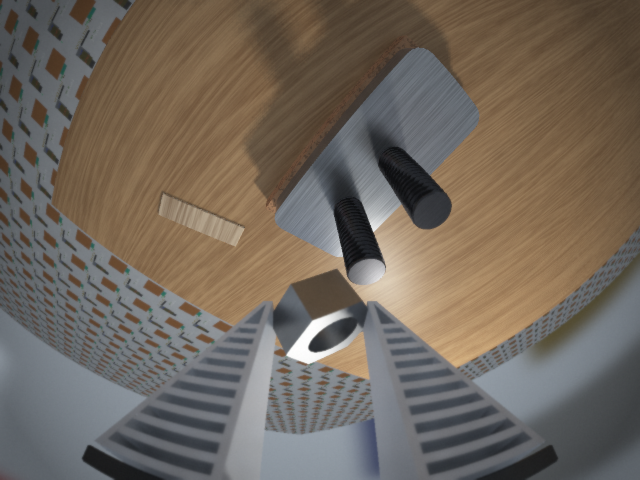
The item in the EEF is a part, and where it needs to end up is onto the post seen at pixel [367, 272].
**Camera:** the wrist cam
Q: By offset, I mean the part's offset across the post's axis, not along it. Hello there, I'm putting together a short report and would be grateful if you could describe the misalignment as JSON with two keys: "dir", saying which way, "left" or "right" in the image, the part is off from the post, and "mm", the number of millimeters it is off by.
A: {"dir": "left", "mm": 26}
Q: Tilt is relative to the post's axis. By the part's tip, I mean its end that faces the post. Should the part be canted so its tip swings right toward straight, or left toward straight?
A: Right
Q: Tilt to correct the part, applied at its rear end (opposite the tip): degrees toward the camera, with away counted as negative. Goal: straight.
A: 6°
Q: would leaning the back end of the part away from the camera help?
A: no
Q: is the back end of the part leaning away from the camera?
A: yes
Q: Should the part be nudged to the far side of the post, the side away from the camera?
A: Yes
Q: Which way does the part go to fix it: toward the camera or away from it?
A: Away from the camera, 11 mm.
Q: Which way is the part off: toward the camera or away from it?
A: Toward the camera, 11 mm.
